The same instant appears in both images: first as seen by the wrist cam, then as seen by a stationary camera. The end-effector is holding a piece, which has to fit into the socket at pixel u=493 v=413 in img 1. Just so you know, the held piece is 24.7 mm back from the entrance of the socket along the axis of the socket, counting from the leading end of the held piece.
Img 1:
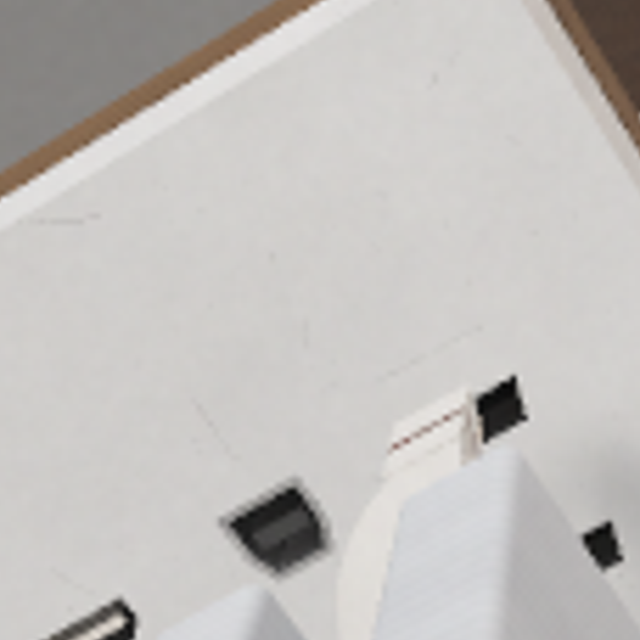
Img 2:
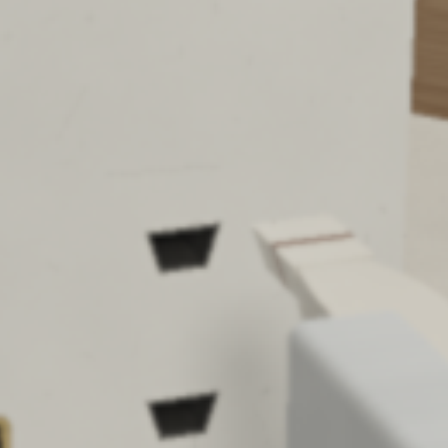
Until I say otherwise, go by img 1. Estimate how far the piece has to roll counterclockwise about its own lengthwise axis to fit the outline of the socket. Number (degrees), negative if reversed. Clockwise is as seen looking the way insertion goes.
0

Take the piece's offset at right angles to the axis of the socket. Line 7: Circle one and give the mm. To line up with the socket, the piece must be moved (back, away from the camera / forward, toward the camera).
Back, away from the camera, 9.7 mm

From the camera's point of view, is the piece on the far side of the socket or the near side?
The near side

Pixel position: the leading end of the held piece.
(445, 423)

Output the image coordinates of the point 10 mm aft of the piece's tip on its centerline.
(436, 469)

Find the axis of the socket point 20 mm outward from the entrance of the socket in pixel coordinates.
(489, 498)

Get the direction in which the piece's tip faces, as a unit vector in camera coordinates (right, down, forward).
[0.01, -0.38, 0.93]

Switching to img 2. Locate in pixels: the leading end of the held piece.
(290, 241)

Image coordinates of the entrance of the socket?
(183, 249)

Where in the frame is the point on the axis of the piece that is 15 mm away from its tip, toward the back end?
(347, 297)

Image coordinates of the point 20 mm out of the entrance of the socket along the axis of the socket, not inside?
(251, 324)

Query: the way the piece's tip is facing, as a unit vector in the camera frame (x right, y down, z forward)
[-0.31, -0.39, 0.86]

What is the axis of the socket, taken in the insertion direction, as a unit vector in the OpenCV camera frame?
[-0.33, -0.42, 0.85]

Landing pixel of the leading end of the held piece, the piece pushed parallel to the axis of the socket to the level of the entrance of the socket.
(202, 152)

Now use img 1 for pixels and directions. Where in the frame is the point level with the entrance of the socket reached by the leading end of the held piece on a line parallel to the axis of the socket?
(455, 323)

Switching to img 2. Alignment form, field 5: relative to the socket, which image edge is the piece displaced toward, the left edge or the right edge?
Right edge
